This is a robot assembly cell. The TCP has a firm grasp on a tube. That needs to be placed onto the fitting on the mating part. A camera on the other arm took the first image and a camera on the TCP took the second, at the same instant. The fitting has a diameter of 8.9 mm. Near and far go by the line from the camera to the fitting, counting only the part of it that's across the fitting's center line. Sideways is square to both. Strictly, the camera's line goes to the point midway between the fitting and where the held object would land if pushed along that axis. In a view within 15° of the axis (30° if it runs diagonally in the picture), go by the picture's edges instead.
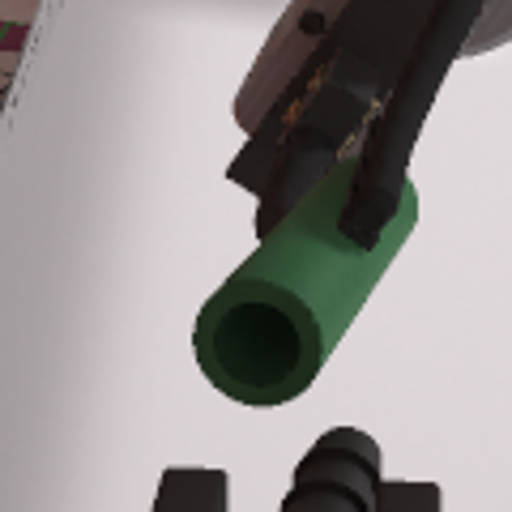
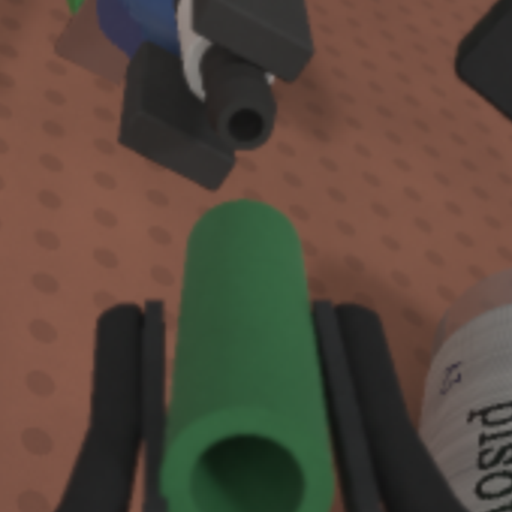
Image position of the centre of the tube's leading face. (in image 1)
(256, 344)

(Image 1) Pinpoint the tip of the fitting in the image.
(347, 457)

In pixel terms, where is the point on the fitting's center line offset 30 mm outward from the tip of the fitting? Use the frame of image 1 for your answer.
(398, 308)

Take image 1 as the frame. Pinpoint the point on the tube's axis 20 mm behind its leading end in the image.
(308, 279)

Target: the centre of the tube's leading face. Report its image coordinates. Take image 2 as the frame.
(243, 253)

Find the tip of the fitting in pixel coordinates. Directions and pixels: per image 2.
(245, 125)

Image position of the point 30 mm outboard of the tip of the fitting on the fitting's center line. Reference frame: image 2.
(275, 241)

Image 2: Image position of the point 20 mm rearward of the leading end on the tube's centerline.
(244, 325)

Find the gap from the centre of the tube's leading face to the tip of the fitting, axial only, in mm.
8.6

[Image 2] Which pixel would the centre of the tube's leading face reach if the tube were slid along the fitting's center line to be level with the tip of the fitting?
(237, 220)

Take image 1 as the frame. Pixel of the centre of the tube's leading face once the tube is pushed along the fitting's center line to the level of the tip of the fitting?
(234, 389)

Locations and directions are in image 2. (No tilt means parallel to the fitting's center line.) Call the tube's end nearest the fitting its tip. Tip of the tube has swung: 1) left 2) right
2

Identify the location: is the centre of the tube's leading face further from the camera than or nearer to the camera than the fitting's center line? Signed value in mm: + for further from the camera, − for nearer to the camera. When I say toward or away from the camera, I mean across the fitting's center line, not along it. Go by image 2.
12.5

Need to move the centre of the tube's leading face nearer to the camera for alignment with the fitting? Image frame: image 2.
Yes

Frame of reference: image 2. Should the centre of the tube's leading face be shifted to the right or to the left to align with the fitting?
Right

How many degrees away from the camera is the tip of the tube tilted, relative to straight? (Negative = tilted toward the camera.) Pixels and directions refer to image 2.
8°

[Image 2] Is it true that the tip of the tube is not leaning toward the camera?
Yes

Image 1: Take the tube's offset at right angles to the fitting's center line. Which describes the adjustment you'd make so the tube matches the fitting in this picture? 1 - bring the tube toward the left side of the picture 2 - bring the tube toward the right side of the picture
2

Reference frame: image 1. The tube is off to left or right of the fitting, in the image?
Left
